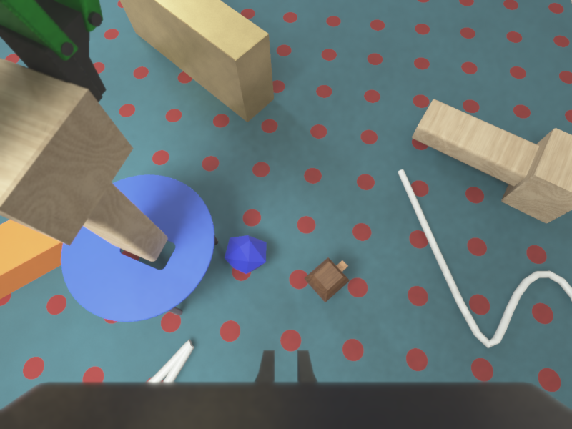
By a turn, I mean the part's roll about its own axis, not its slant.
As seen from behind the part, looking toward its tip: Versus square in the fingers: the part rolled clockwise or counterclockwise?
Counterclockwise
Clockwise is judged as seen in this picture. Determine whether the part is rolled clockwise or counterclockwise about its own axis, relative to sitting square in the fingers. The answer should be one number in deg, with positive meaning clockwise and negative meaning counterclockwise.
-6.5
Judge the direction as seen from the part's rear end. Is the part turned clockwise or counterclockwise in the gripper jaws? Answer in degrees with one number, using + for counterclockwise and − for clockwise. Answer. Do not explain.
6.5
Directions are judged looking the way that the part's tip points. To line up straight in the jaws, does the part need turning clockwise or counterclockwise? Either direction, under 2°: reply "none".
Clockwise
